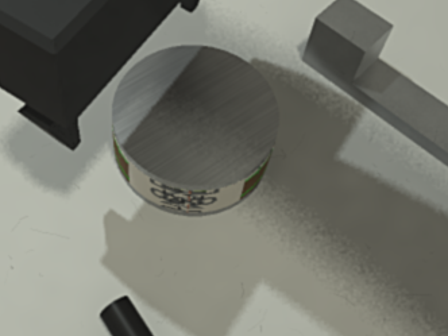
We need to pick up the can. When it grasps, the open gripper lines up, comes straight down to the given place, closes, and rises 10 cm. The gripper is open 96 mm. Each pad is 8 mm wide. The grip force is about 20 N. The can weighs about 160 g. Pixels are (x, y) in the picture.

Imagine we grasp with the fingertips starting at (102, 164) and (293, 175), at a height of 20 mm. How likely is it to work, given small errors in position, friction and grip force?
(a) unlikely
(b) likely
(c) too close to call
c
